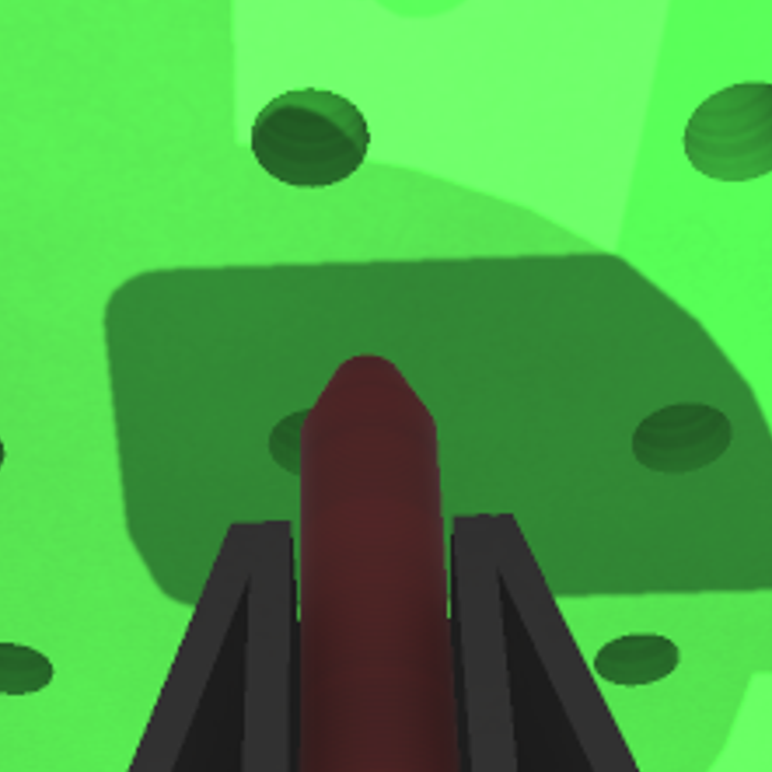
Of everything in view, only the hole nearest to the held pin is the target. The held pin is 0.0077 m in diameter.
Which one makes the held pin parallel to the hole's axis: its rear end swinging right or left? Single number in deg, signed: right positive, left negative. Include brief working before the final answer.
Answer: Tip at (367, 379)
20 mm back along its center line: (375, 652)
If it were straight, that would be at (375, 652)
The difference has a component of 0.0 px left
At about 19.72 px/mm, that's 0.0 / 19.72 = 0.0 mm
Its rear end leans asin(0.0 / 20) = 0° that way
Answer: 0
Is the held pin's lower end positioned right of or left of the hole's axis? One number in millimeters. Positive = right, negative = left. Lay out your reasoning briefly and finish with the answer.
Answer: Tip at (367, 379), hole at (310, 139)
Gap along the axis ≈ 24.7 mm
Pushed straight in, it lands at (358, 125)
Its miss has a component of 48.8 px right
Scale that way ≈ 14.83 px/mm
Offset = 48.8 / 14.83 = 3.3 mm
Answer: +3.3
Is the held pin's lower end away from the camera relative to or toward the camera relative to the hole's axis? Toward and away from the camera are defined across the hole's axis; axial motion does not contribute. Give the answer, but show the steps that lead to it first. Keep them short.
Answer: Tip at (367, 379), hole at (310, 139)
Gap along the axis ≈ 24.7 mm
Pushed straight in, it lands at (358, 125)
Its miss has a component of 12.7 px toward the camera
Scale that way ≈ 12.48 px/mm
Offset = 12.7 / 12.48 = 1.0 mm
Answer: Toward
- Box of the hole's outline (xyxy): [251, 88, 369, 187]
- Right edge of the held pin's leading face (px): (400, 379)
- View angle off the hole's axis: 36°
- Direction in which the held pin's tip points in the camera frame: [-0.01, -0.77, 0.64]
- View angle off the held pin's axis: 43°
